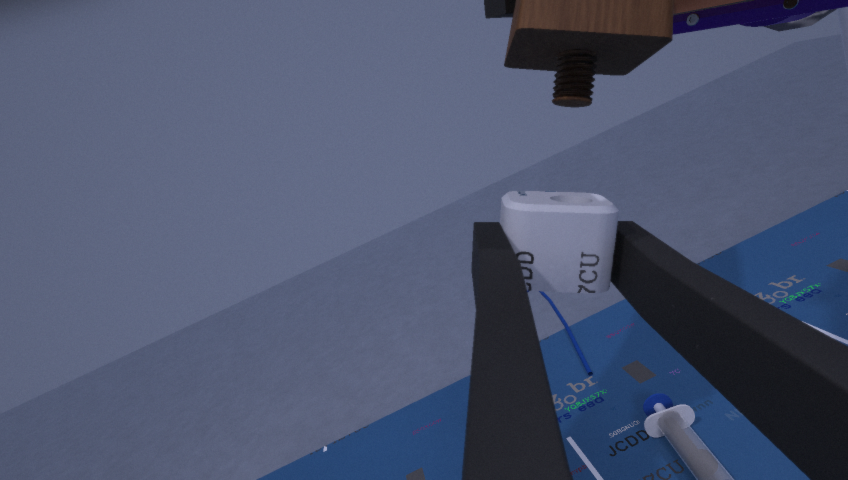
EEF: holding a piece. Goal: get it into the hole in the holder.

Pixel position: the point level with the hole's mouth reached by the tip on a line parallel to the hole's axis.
(562, 198)
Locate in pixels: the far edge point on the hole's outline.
(571, 195)
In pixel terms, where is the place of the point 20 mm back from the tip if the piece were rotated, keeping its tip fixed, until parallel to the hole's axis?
(579, 17)
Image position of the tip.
(571, 103)
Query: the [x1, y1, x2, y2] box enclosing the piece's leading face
[551, 99, 591, 107]
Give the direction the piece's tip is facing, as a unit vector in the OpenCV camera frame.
[-0.09, 0.99, 0.09]
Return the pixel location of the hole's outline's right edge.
(592, 200)
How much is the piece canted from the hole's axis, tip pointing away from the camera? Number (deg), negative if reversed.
-11
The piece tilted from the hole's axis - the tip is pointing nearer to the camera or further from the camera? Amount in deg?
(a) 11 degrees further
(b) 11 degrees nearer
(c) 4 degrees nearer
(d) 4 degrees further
b
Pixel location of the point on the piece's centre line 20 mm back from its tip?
(581, 21)
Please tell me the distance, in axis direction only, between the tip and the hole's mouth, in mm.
24.1 mm
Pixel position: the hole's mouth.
(571, 199)
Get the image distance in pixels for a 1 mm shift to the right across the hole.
4.0
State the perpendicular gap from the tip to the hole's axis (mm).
2.1 mm
